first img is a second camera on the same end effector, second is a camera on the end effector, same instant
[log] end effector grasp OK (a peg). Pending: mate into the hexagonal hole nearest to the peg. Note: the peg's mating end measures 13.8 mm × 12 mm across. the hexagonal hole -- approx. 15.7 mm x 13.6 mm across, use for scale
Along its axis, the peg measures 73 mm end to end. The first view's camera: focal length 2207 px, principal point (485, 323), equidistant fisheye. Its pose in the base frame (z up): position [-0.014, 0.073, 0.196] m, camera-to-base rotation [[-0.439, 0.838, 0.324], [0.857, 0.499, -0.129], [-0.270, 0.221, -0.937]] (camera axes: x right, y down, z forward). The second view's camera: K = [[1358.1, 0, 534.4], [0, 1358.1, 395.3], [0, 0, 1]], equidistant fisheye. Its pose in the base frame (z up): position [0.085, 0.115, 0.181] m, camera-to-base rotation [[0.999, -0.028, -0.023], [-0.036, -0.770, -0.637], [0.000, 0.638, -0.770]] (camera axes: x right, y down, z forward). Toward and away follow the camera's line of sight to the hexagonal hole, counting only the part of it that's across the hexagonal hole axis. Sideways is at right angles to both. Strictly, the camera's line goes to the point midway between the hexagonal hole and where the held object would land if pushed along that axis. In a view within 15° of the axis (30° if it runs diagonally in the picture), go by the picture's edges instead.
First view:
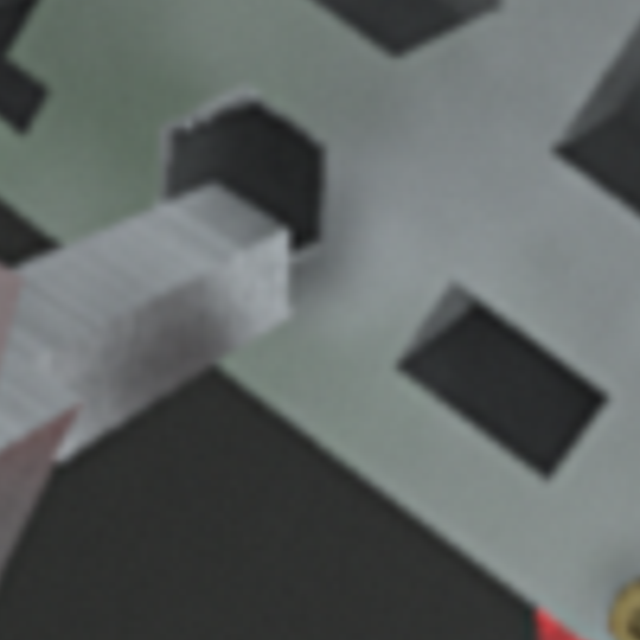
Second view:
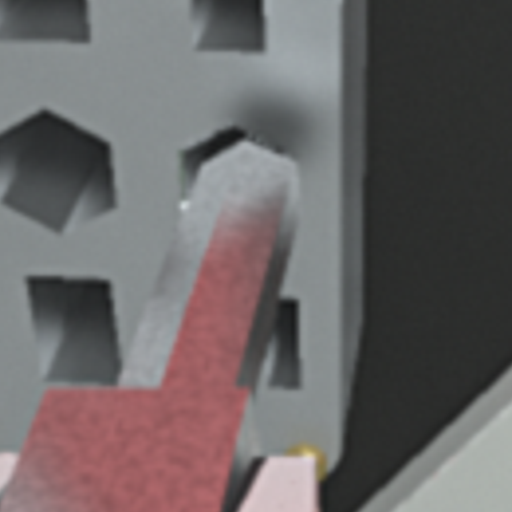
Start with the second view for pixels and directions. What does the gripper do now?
Roll the peg 5° clockwise, as seen from its back end. Shift the peg 2.4 mm to the left and 4.7 mm further from the camera. Then push it straight in.

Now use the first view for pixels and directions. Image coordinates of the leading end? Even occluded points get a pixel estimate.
(219, 269)

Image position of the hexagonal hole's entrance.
(240, 187)

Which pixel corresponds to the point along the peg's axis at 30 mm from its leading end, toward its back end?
(48, 358)

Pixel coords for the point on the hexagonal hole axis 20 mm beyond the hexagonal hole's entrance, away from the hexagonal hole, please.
(139, 232)

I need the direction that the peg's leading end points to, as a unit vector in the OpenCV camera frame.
[0.27, -0.22, 0.94]

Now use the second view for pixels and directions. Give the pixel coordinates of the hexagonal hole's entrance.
(234, 180)

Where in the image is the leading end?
(252, 186)

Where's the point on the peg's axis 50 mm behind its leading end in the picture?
(167, 459)

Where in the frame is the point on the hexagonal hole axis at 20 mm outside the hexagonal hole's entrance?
(204, 267)

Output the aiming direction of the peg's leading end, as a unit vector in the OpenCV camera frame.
[0.00, -0.64, 0.77]

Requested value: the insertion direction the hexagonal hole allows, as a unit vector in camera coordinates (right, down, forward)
[0.00, -0.64, 0.77]

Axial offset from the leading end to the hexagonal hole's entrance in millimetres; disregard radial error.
7.3 mm

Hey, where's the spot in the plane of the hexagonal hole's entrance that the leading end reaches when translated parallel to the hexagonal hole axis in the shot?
(262, 157)

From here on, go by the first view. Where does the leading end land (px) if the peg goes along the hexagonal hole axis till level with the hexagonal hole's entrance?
(253, 251)
